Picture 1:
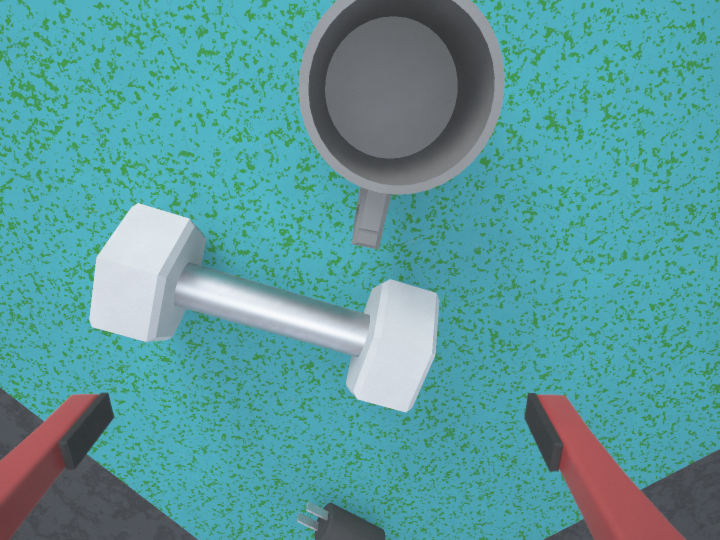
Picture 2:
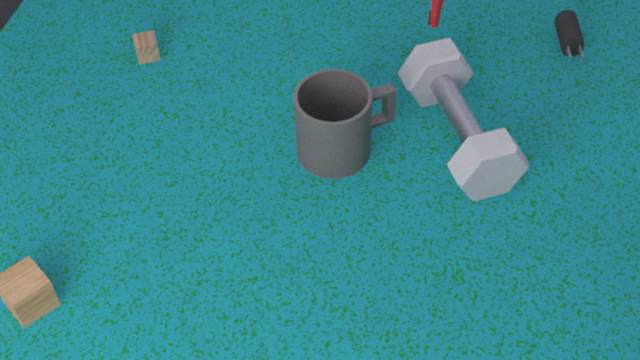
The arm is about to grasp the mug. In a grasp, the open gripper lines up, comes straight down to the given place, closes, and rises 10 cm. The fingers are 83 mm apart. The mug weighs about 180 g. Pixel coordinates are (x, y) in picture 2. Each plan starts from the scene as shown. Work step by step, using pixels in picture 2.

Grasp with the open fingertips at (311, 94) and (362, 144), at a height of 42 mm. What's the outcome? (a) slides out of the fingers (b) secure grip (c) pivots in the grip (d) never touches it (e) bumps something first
Way in: clear.
The fingers overlap it by 34 mm from their tips.
Width at the pads: 73 mm
Once gripped, the pads press on it about 10° from head-on.
Weight: about 180 g
Center of mass: (339, 126), 3 mm horizontally from the middle of where it's gripped
The pads can hold that.
Answer: b

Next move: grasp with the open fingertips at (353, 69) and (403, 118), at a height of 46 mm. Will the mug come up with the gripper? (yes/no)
Way in: clear.
The fingers overlap it by 19 mm from their tips.
Width at the pads: 11 mm
Once gripped, the pads press on it head-on.
Weight: about 180 g
Center of mass: (339, 126), 50 mm horizontally from the middle of where it's gripped
The pads can hold that.
Answer: yes

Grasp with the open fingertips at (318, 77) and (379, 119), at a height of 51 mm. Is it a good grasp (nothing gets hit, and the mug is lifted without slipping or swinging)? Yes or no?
Way in: clear.
The fingers overlap it by 26 mm from their tips.
Width at the pads: 51 mm
Once gripped, the pads press on it head-on.
Weight: about 180 g
Center of mass: (339, 126), 21 mm horizontally from the middle of where it's gripped
The pads can hold that.
Answer: Yes

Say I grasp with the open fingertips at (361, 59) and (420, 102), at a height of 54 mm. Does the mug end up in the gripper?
Way in: clear.
Between the pads: nothing. They close 5 mm to the side of it.
Answer: No.

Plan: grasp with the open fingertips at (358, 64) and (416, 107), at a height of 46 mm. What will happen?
Way in: clear.
Between the pads: nothing. They close 3 mm to the side of it.
Answer: The fingers miss it, and close on air.

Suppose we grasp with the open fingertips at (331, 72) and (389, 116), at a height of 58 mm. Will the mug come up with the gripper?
Way in: clear.
The fingers overlap it by 19 mm from their tips.
Width at the pads: 36 mm
Once gripped, the pads press on it head-on.
Weight: about 180 g
Center of mass: (339, 126), 28 mm horizontally from the middle of where it's gripped
The pads can hold that.
Answer: Yes.
